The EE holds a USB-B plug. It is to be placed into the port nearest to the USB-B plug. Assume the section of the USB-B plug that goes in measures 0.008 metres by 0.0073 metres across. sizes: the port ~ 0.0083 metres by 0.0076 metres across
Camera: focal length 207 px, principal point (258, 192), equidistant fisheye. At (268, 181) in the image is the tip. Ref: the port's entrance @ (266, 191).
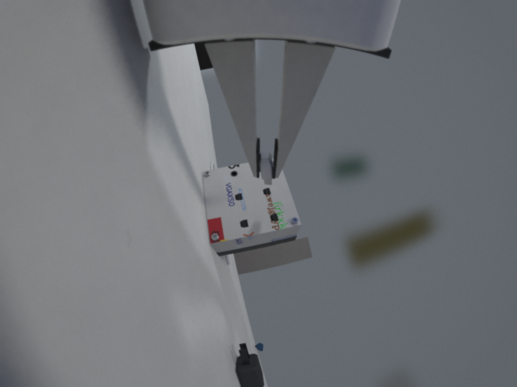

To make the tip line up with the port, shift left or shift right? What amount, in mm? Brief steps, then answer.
Tip at (268, 181), port at (266, 191)
Gap along the axis ≈ 24.2 mm
Pushed straight in, it lands at (267, 194)
Its miss has a component of 1.1 px right
Scale that way ≈ 0.94 px/mm
Offset = 1.1 / 0.94 = 1.2 mm
Answer: 1.2 mm left
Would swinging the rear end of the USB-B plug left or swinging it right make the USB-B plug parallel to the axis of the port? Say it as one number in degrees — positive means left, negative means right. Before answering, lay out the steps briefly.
Tip at (268, 181)
30 mm back along its center line: (265, 161)
If it were straight, that would be at (269, 161)
The difference has a component of 3.7 px left
At about 1.19 px/mm, that's 3.7 / 1.19 = 3.1 mm
Its rear end leans asin(3.1 / 30) = 6° that way, so its tip points right
Answer: -6
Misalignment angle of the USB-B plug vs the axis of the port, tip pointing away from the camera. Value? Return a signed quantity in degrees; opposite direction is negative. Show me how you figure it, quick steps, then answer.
Tip at (268, 181)
30 mm back along its center line: (265, 161)
If it were straight, that would be at (269, 161)
The difference has a component of 0.5 px farther from the camera
At about 0.91 px/mm, that's 0.5 / 0.91 = 0.5 mm
Its rear end leans asin(0.5 / 30) = 1° that way, so its tip points closer to the camera
Answer: -1
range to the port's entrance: 22.1 cm
